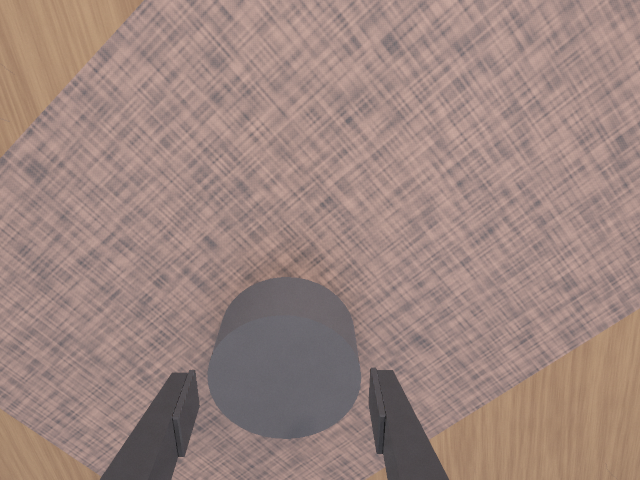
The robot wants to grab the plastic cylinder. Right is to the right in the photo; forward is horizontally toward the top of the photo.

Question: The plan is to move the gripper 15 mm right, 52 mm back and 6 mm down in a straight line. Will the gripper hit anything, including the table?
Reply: No
